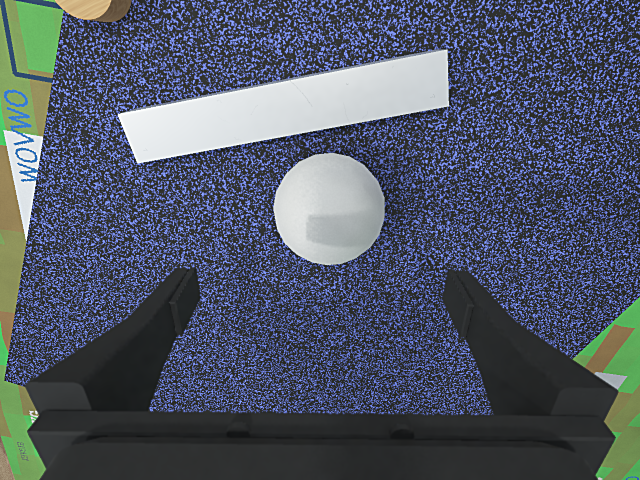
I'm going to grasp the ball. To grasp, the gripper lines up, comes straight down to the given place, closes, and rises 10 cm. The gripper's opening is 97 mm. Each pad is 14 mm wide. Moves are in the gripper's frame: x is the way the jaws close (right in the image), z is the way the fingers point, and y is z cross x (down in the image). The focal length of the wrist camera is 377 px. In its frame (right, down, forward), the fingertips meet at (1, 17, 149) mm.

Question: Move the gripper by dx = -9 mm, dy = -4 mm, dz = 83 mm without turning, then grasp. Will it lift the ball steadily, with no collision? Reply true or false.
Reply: true

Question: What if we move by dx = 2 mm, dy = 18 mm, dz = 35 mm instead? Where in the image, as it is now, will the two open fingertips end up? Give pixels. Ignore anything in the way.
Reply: (228, 274) and (422, 276)

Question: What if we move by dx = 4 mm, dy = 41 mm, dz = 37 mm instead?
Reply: (236, 308) and (419, 310)
